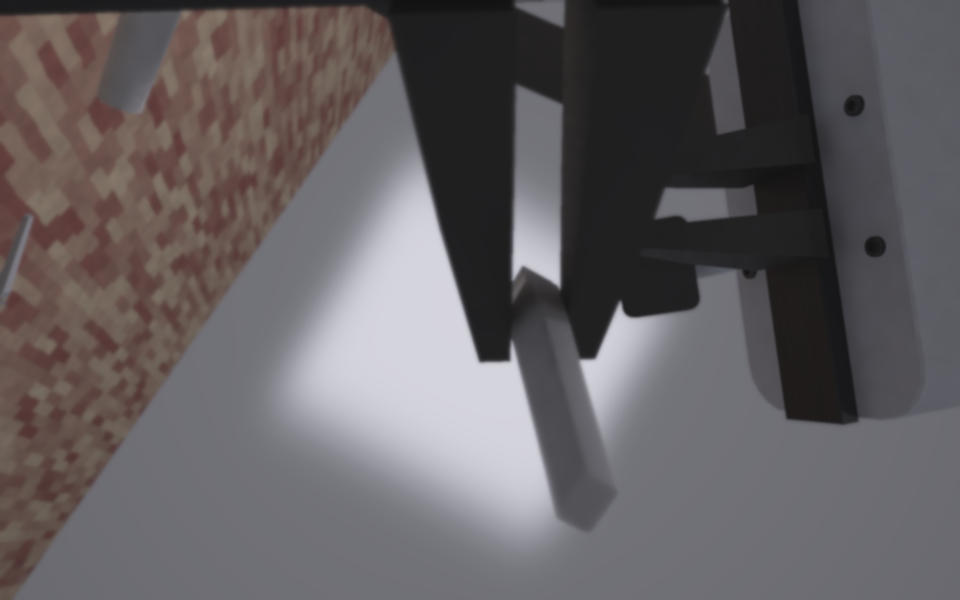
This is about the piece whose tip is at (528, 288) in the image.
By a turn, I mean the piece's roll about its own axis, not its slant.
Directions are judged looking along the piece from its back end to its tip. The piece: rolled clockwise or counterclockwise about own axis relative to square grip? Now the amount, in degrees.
31° clockwise
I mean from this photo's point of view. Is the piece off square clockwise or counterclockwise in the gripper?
Clockwise
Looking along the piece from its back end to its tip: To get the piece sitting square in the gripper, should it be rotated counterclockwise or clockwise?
Counterclockwise
